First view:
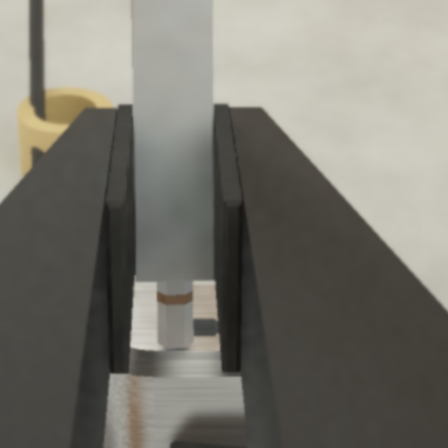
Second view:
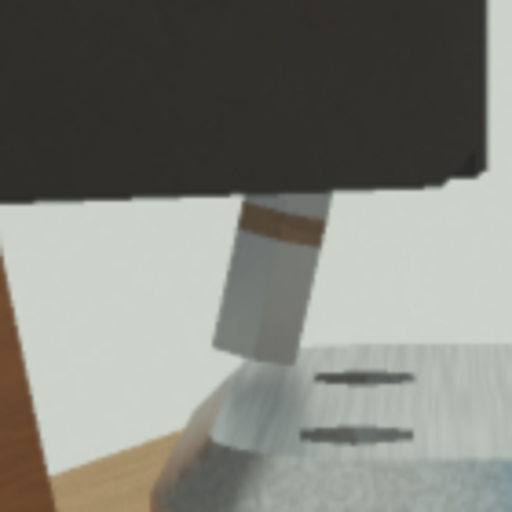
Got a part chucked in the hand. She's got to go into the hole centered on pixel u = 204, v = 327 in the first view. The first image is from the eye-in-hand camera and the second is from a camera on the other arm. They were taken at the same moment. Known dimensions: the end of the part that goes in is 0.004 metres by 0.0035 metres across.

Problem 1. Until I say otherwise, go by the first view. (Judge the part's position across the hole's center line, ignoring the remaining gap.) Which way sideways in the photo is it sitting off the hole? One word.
left
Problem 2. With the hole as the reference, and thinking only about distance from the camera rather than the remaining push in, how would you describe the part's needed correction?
Further from the camera
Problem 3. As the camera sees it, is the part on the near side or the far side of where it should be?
the near side
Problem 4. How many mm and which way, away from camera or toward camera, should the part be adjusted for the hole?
4.6 mm away from the camera.
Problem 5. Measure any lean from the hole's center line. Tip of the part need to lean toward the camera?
No
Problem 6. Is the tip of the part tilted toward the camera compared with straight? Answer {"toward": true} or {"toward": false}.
{"toward": true}
